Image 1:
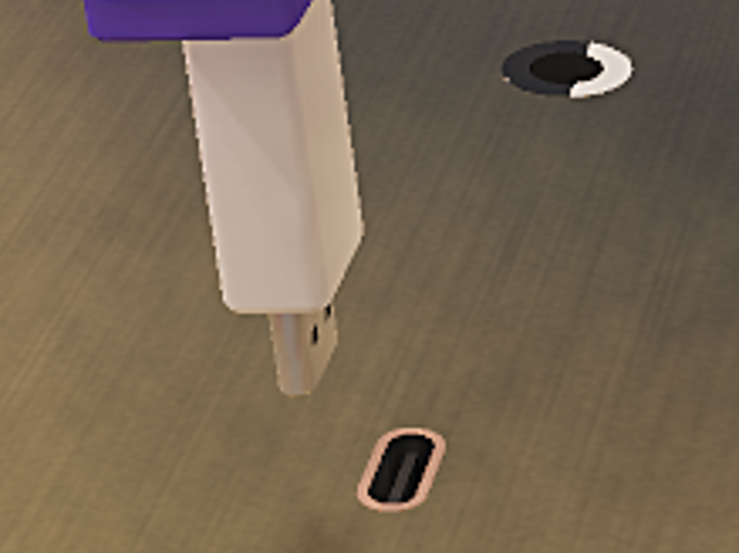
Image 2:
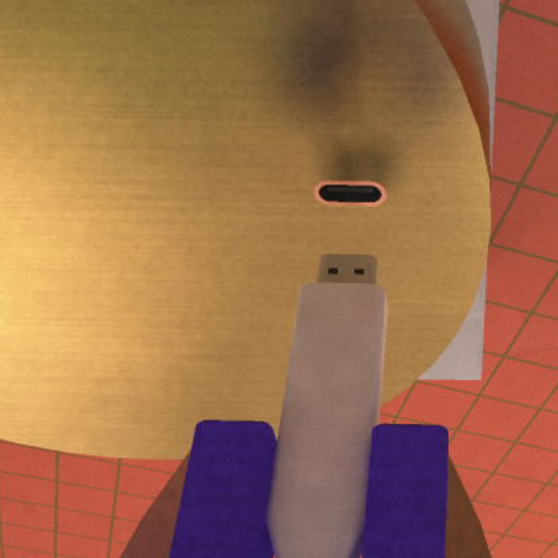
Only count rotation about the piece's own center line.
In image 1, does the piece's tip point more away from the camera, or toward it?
away
